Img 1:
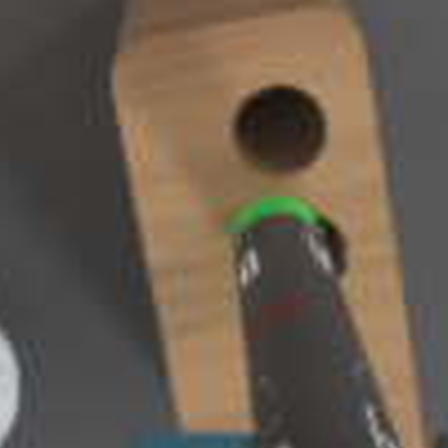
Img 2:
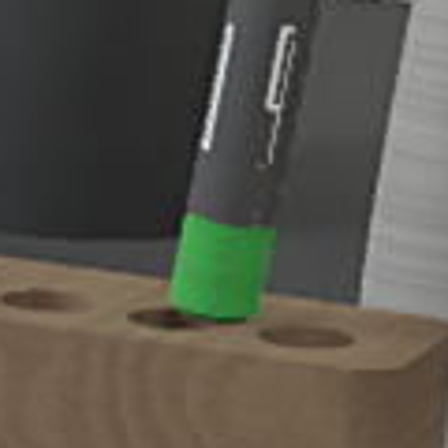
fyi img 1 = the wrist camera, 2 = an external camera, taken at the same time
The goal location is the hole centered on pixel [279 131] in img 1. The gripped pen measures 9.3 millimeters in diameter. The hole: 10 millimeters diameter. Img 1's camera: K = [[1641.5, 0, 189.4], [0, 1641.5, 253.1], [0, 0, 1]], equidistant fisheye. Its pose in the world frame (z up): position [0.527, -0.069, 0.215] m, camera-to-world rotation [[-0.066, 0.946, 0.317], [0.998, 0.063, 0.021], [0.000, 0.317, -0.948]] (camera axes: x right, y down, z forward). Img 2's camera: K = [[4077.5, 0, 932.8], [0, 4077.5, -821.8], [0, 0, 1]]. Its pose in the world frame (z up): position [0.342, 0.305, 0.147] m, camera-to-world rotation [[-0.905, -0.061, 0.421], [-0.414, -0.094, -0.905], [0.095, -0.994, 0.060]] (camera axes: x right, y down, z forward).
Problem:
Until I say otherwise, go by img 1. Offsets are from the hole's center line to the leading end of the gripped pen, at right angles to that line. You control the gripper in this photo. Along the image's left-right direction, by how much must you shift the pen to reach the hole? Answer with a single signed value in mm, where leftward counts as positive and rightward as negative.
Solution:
-2.5 mm

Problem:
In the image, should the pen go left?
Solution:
No

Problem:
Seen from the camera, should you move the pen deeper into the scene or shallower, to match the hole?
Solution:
Shallower

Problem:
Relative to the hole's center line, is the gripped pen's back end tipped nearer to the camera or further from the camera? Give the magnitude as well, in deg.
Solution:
nearer, 6°

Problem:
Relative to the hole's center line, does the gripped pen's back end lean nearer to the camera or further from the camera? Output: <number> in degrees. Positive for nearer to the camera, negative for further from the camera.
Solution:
6
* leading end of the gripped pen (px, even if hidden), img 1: (275, 236)
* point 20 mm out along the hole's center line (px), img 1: (291, 184)
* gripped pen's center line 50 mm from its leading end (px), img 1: (306, 366)
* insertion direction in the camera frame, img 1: [0.00, -0.32, 0.95]
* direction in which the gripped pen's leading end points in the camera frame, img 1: [0.00, -0.21, 0.98]
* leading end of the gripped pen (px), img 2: (211, 313)
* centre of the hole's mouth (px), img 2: (306, 337)
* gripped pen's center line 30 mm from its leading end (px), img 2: (270, 27)
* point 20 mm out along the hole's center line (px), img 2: (326, 140)
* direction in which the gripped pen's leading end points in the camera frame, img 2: [-0.20, 0.98, -0.02]
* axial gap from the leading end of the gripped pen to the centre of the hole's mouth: 0.6 mm
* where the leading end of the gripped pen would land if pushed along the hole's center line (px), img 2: (211, 318)
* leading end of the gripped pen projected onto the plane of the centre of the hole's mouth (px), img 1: (275, 234)
